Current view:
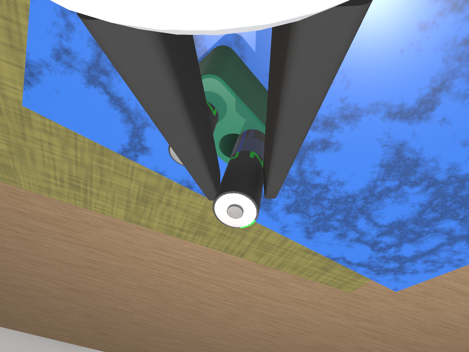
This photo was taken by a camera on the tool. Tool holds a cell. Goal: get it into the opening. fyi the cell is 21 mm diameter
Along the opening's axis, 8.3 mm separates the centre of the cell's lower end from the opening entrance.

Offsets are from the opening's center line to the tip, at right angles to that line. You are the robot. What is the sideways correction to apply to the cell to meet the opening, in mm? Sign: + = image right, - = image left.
-11.8 mm
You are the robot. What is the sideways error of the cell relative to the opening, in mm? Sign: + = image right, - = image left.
+11.8 mm
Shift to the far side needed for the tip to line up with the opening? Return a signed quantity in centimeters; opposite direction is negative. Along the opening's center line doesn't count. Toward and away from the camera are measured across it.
1.10
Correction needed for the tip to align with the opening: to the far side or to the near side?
far side
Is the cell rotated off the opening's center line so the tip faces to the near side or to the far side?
far side
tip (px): [252, 144]
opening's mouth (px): [234, 146]
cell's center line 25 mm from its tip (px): [248, 162]
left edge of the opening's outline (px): [218, 143]
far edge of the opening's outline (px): [232, 158]
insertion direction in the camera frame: [0.12, -0.69, 0.72]
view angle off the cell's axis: 26 degrees
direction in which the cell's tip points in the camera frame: [0.16, -0.53, 0.84]
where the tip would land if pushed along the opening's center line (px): [253, 136]
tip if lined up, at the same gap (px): [232, 154]
